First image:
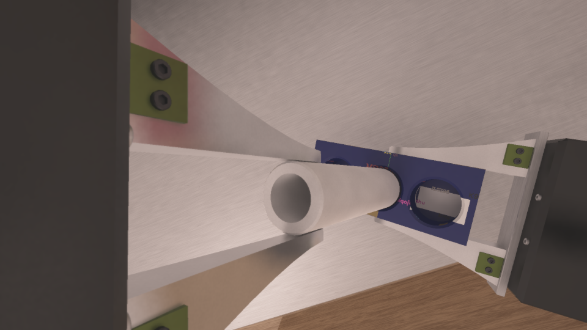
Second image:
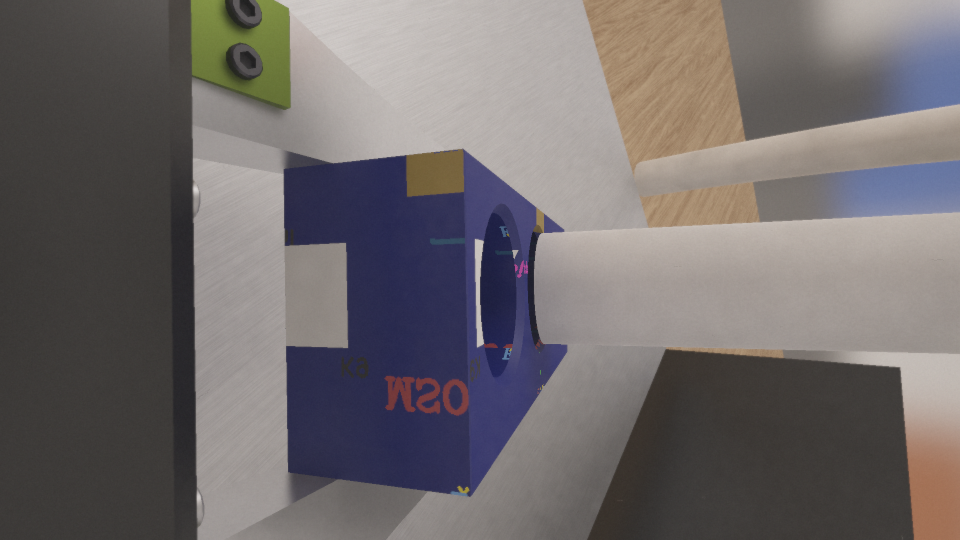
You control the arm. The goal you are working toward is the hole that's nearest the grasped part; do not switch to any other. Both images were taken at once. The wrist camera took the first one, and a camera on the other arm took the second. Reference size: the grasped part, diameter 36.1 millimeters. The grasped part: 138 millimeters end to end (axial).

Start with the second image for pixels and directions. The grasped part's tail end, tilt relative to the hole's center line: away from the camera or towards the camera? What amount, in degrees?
0.0°
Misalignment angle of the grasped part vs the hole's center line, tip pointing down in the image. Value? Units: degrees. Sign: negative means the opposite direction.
0.0
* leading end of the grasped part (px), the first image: [378, 188]
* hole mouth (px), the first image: [379, 188]
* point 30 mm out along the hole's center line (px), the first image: [367, 189]
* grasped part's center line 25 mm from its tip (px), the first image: [369, 189]
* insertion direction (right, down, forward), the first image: [0.57, 0.04, 0.82]
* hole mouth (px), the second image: [540, 288]
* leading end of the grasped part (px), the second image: [544, 288]
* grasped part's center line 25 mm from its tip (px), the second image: [624, 287]
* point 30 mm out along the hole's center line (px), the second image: [636, 286]
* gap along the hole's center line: 0.001 m
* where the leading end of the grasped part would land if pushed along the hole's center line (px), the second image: [540, 288]
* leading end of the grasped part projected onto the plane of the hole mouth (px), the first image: [379, 188]
